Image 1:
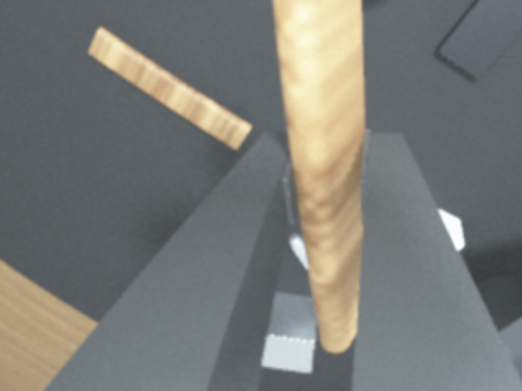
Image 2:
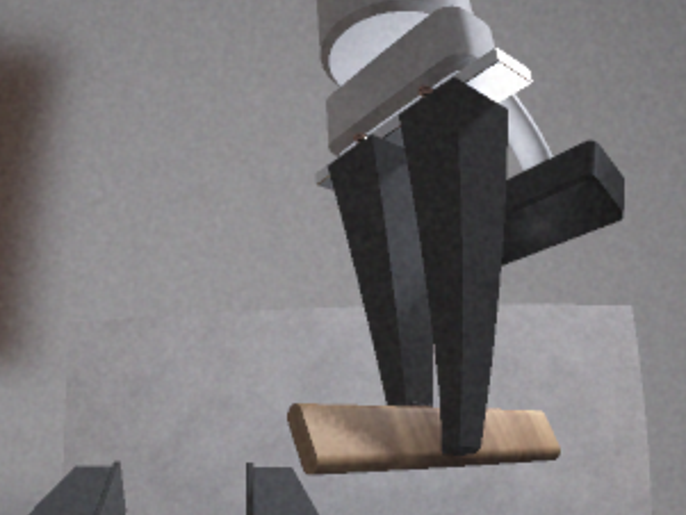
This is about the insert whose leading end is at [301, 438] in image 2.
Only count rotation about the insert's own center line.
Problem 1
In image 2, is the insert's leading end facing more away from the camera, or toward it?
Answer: toward
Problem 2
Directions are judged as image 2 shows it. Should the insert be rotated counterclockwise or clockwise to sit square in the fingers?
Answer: clockwise
